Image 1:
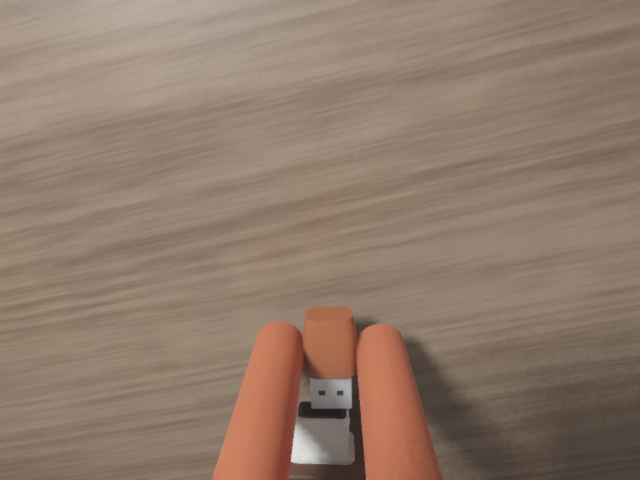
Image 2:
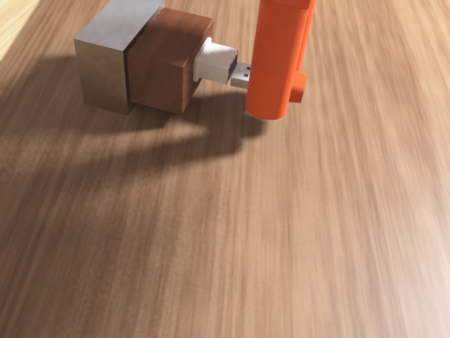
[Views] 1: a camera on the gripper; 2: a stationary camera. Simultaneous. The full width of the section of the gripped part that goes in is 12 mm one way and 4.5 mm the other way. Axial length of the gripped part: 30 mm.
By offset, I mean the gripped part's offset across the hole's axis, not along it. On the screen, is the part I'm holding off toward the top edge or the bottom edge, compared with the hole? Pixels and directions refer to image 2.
bottom

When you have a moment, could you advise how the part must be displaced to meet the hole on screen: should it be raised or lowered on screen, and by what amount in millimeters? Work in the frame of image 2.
Raised, 3 mm

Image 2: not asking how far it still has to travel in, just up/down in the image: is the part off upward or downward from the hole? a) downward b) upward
a

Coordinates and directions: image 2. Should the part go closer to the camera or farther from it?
Farther

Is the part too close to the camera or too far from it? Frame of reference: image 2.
Too close

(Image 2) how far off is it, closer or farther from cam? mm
closer, 1 mm

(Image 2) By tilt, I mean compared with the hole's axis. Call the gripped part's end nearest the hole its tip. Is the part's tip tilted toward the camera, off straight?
Yes.
